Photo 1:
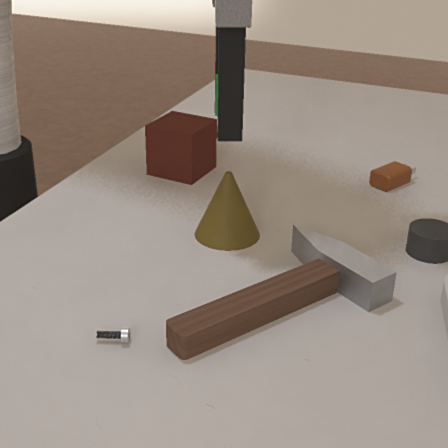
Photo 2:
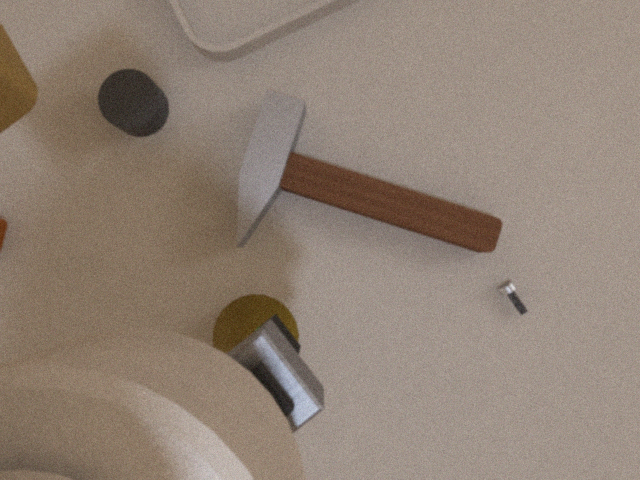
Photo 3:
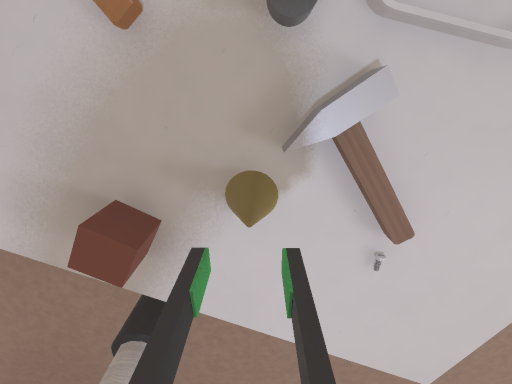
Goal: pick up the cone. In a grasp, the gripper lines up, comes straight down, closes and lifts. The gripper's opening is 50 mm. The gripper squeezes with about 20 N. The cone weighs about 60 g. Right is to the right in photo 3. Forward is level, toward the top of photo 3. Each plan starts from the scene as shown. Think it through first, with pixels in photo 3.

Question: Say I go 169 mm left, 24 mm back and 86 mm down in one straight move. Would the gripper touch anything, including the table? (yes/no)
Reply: Path of the gripper's tip: (245, 259) to (99, 222)
Height above the table: 105 mm to 19 mm
After 109 mm, a finger hits the cube at (120, 242).
Answer: yes

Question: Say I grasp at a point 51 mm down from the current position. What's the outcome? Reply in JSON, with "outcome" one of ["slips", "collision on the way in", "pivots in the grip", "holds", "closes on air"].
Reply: Open fingertips: (221, 221) and (276, 221)
Their height above the table: 54 mm
Way in: clear.
The fingers overlap it by 8 mm from their tips.
Width at the pads: 11 mm
Once gripped, the pads press on it about 25° from head-on.
Weight: about 60 g
Center of mass: (251, 202), 0 mm horizontally from the middle of where it's gripped
The pads can hold that.
Answer: {"outcome": "holds"}
